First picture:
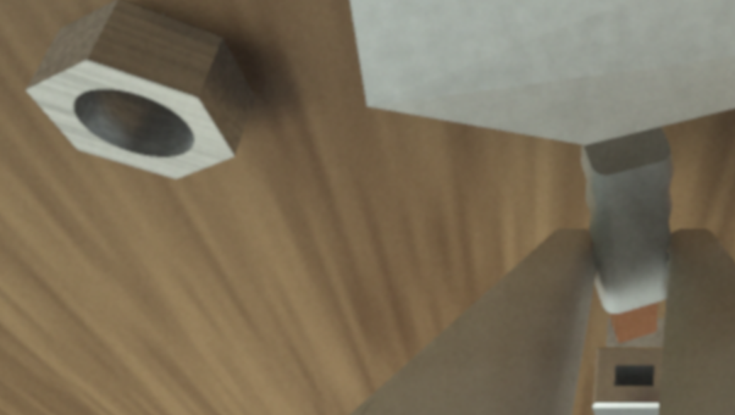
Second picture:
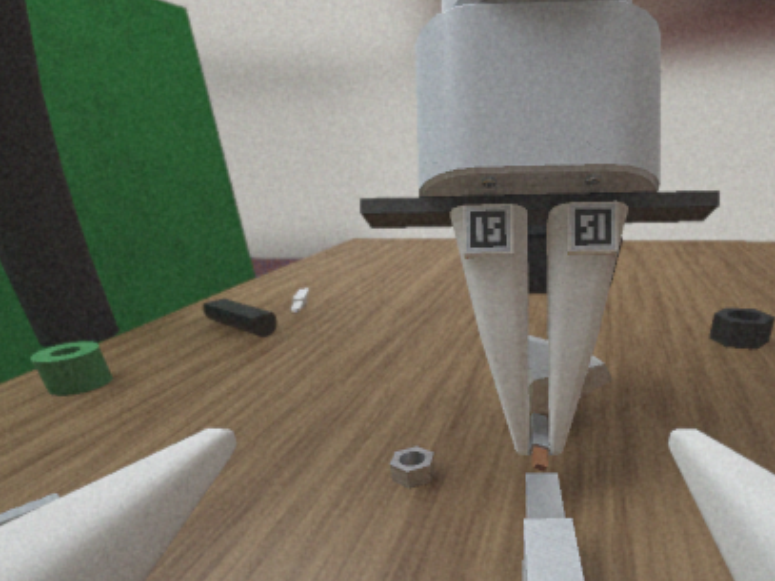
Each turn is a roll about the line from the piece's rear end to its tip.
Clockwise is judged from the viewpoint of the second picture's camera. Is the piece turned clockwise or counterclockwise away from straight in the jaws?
Clockwise

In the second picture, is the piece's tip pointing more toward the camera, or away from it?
Toward

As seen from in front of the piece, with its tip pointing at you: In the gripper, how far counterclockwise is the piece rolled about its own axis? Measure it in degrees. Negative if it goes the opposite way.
-20

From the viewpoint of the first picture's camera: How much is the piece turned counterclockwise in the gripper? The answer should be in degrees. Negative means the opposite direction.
+20

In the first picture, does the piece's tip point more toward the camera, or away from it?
Away

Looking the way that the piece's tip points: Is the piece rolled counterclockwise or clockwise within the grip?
Counterclockwise
